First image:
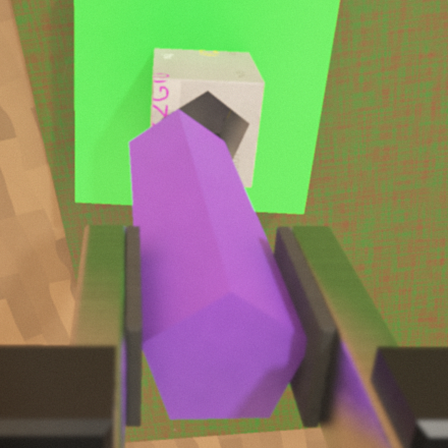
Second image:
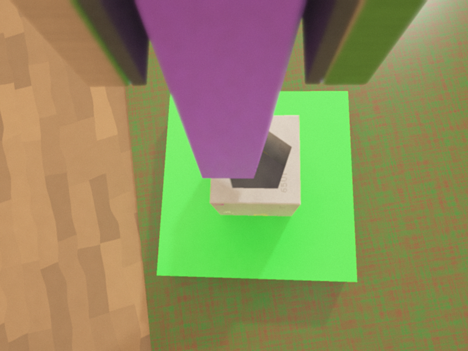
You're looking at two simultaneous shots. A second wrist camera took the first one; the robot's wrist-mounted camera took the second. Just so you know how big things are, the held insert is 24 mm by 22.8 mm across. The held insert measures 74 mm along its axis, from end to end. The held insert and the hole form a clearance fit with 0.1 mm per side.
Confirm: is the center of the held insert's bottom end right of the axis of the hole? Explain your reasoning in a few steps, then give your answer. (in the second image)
Tip at x=228, y=144, hole at x=255, y=158
Gap along the axis ≈ 14.9 mm
Pushed straight in, it lands at x=231, y=158
Its miss has a component of 23.3 px left
Scale that way ≈ 2.99 px/mm
Offset = 23.3 / 2.99 = 7.8 mm
Answer: No
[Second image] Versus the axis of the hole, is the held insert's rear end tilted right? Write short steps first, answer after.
Tip at x=228, y=144
50 mm back along its center line: x=224, y=44
If it were straight, that would be at x=200, y=45
The difference has a component of 23.6 px right
At about 6.37 px/mm, that's 23.6 / 6.37 = 3.7 mm
Its rear end leans asin(3.7 / 50) = 4° that way, so its tip points left
Answer: Yes
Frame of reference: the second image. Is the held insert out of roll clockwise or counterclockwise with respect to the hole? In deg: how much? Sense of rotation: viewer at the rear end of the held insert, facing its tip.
Counterclockwise, 1°
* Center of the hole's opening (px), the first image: x=203, y=135
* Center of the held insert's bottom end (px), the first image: x=176, y=156
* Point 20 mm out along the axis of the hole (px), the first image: x=208, y=165
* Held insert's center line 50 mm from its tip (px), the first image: x=202, y=267
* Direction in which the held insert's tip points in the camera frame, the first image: [-0.03, -0.41, 0.91]
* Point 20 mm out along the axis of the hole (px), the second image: x=254, y=138
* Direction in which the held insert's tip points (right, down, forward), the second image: [-0.01, 0.23, 0.97]
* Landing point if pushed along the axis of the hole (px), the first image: x=175, y=134
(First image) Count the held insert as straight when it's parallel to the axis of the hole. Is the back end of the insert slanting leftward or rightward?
It slants rightward.
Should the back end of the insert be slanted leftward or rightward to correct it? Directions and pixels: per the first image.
It should be slanted leftward.
